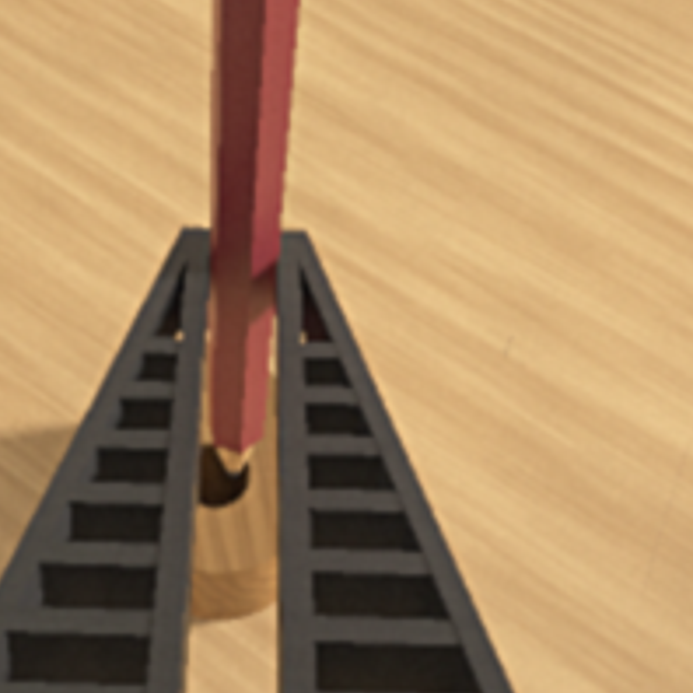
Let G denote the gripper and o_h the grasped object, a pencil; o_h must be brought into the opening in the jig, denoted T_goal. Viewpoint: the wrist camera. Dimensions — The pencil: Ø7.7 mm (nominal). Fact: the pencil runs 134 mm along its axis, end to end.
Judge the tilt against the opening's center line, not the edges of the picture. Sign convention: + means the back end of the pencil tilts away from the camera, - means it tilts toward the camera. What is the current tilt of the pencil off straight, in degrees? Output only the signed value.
+2
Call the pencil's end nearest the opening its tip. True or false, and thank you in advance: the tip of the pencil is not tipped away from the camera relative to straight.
True
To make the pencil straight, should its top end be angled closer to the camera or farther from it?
It should be angled closer to the camera.
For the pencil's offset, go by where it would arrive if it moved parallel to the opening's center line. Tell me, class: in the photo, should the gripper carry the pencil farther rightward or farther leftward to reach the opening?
It should carry it farther leftward.
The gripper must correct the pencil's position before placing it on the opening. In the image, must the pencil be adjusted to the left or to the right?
To the left
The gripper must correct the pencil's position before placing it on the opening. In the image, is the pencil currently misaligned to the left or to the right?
To the right
